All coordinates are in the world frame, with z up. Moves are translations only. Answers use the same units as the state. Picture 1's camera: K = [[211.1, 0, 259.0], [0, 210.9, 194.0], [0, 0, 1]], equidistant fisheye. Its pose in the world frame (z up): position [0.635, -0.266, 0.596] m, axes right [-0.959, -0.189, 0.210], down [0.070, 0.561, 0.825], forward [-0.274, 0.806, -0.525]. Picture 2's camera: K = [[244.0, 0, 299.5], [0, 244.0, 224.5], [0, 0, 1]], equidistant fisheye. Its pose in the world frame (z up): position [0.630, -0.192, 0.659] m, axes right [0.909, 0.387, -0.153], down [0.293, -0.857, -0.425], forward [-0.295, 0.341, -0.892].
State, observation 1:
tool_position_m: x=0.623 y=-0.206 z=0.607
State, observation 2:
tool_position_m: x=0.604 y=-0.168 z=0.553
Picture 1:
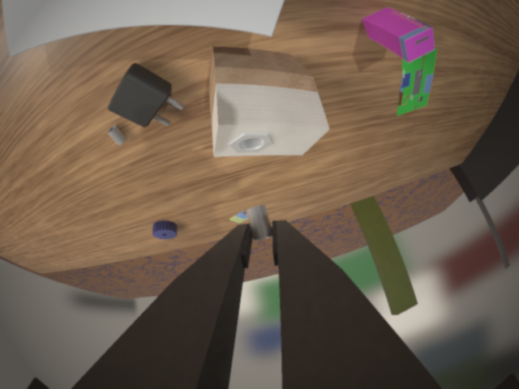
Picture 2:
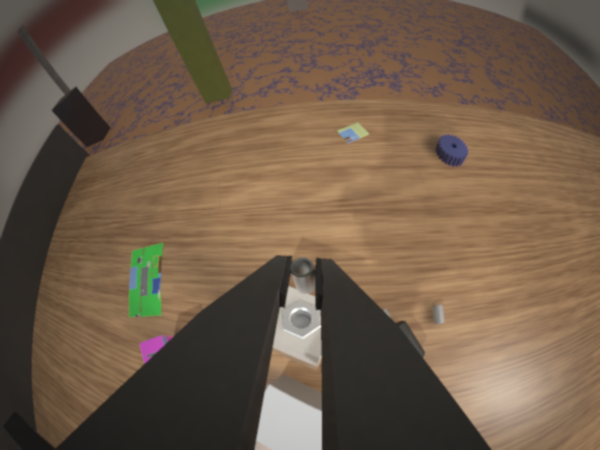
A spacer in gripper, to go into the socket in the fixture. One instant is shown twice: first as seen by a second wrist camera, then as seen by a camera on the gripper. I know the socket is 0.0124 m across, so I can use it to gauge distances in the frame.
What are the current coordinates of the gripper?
x=0.604 y=-0.168 z=0.553
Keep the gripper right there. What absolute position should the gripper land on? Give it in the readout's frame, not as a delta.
x=0.604 y=-0.168 z=0.553
